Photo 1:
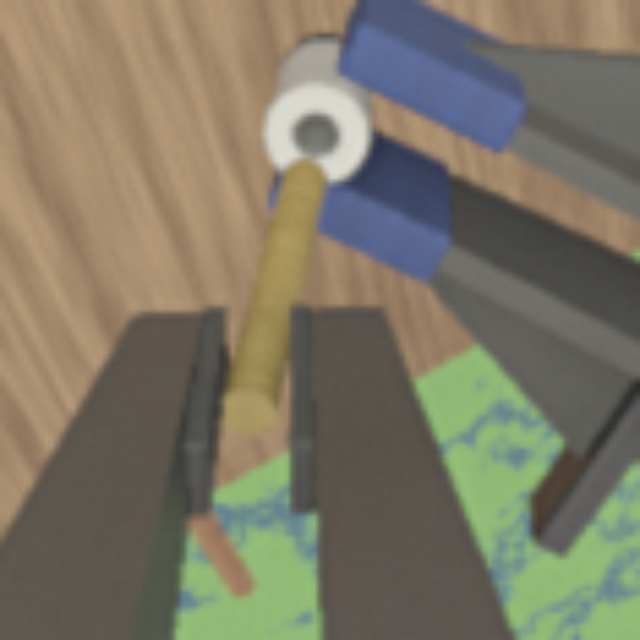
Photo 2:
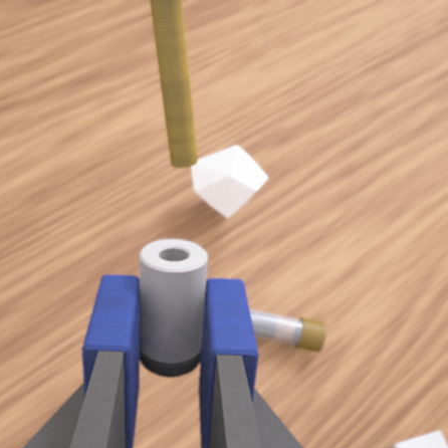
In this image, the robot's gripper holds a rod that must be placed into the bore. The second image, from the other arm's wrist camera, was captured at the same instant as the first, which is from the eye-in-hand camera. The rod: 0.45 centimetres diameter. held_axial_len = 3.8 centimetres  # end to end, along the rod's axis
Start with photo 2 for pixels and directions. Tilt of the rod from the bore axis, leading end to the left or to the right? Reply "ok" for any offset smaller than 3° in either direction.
Right
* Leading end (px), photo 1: (305, 177)
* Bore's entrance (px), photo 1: (315, 136)
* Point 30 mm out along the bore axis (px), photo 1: (295, 245)
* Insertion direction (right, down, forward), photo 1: [0.09, -0.39, 0.92]
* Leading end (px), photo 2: (184, 163)
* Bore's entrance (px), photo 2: (173, 253)
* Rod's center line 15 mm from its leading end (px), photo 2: (173, 68)
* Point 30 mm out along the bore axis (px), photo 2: (179, 77)
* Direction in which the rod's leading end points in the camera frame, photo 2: [0.12, 0.87, 0.48]
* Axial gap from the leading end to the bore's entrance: 16.4 mm
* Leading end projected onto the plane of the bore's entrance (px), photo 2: (180, 251)
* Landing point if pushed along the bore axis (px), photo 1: (315, 124)
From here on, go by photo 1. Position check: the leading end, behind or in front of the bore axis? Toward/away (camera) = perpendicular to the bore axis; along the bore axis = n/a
In front
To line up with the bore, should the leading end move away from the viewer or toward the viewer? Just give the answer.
Away
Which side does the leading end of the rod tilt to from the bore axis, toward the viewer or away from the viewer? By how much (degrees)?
Toward, 9°
